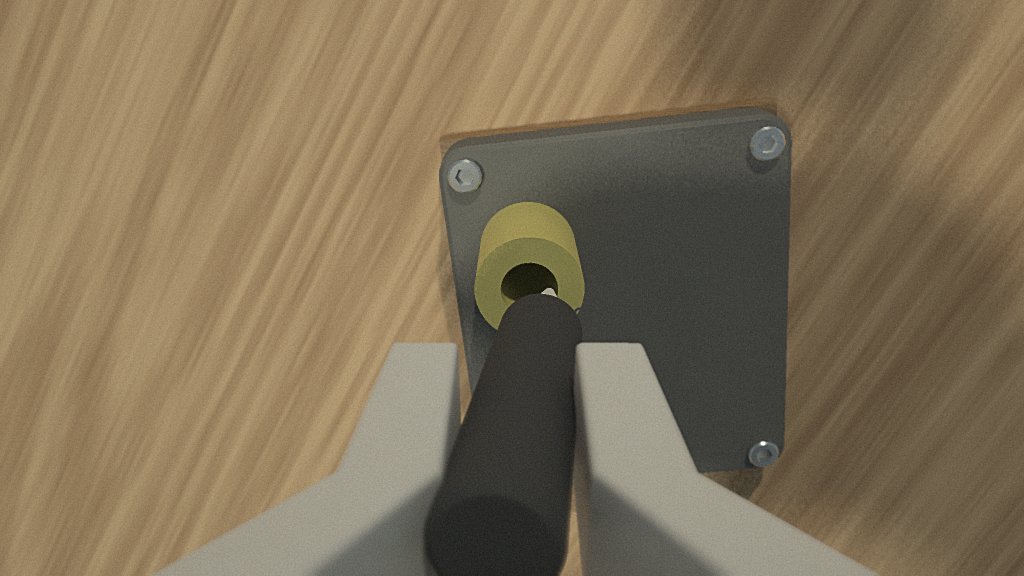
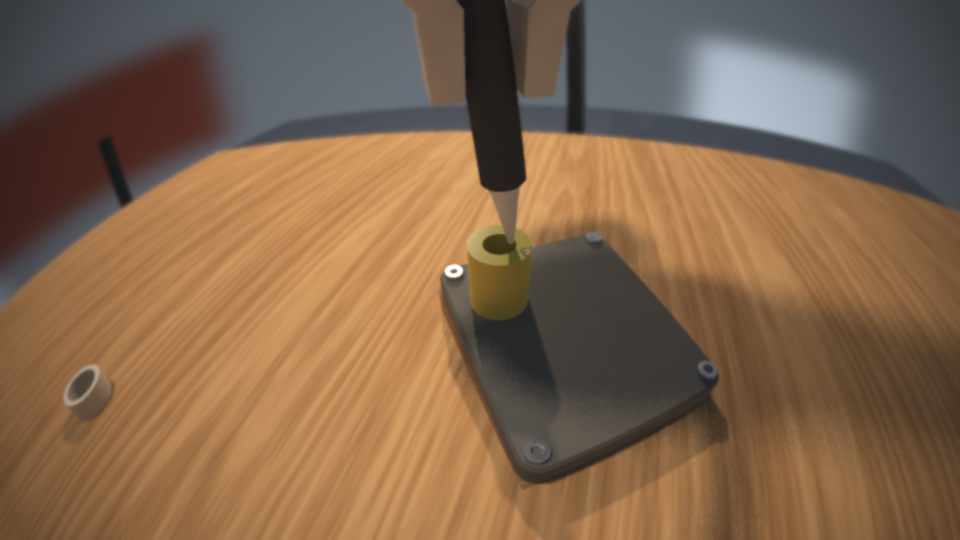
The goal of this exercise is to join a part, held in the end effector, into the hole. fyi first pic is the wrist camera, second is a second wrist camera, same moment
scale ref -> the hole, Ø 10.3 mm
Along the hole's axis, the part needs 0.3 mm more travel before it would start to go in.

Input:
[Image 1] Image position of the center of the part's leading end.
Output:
(549, 292)

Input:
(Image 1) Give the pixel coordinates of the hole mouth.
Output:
(529, 289)

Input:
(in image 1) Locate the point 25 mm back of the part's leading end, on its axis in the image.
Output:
(538, 342)

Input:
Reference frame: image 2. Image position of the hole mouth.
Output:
(499, 244)

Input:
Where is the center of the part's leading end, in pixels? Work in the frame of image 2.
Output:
(511, 242)

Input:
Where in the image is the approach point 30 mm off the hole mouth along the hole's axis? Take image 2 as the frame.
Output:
(499, 152)

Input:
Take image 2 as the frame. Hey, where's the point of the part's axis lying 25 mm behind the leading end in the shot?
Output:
(501, 166)

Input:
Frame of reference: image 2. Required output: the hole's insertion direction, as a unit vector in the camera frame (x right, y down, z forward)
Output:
[0.03, 0.75, 0.66]

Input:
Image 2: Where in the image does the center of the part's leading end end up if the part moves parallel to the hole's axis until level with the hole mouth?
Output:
(511, 243)

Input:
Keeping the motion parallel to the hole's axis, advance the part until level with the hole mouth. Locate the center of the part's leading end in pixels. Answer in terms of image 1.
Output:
(549, 292)

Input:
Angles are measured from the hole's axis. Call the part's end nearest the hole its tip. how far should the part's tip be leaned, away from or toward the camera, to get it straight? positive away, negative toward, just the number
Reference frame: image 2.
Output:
+3°

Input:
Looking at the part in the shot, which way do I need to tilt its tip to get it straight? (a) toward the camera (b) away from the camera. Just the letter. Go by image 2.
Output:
b

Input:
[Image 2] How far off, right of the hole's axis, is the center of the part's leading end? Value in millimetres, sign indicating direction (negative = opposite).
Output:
3.5

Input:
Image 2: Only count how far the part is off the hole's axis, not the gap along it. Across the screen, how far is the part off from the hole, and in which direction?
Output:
3.5 mm to the right

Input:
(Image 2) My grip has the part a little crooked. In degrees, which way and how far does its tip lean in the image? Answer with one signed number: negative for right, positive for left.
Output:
-7°

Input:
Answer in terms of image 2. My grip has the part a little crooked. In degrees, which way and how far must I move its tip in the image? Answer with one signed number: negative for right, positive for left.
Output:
7°

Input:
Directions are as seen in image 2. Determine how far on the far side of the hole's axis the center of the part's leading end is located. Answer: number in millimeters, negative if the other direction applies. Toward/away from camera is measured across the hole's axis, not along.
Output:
0.6
